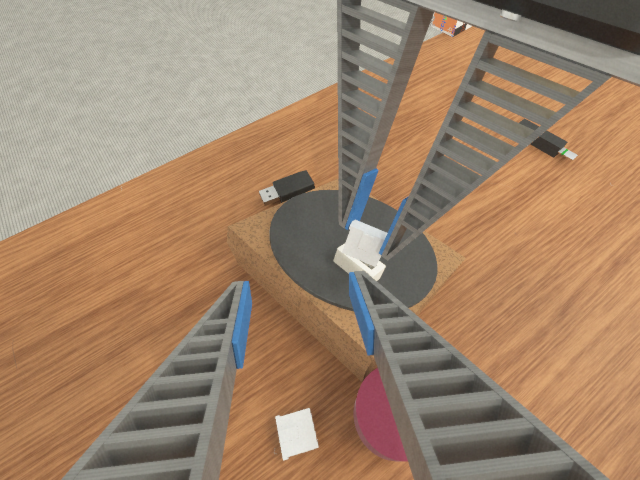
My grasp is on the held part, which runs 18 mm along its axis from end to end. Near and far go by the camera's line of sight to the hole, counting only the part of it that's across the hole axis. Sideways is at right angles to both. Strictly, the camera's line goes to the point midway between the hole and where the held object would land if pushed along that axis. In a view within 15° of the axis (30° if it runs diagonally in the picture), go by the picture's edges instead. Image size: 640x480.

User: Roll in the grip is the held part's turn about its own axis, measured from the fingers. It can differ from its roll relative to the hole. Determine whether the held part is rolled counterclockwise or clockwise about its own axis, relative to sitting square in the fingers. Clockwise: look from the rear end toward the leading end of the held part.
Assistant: Counterclockwise

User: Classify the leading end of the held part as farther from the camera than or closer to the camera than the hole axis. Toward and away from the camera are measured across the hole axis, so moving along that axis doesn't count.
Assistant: Closer

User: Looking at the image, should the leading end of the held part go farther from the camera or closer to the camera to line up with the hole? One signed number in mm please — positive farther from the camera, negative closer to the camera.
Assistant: 10.7

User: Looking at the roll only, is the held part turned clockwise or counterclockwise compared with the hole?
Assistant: Counterclockwise

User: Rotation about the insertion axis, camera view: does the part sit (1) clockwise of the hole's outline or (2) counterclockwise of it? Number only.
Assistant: 2
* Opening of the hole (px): (361, 257)
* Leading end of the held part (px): (360, 256)
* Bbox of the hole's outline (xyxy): [345, 245, 377, 269]
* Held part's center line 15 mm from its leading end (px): (369, 234)
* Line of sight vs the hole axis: 49 degrees
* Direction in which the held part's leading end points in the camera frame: [-0.22, 0.73, 0.65]
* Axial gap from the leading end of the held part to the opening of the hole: 9.3 mm
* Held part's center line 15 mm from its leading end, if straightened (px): (369, 234)
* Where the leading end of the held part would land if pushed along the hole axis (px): (354, 269)
